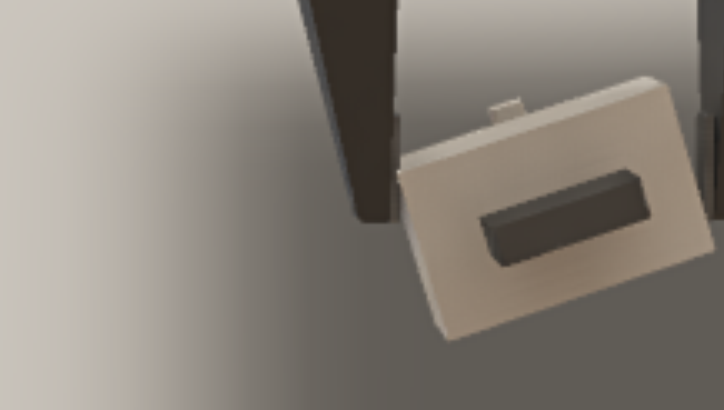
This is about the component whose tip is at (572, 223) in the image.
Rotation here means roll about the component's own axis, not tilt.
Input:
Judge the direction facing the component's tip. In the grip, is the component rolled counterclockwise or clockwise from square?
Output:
counterclockwise
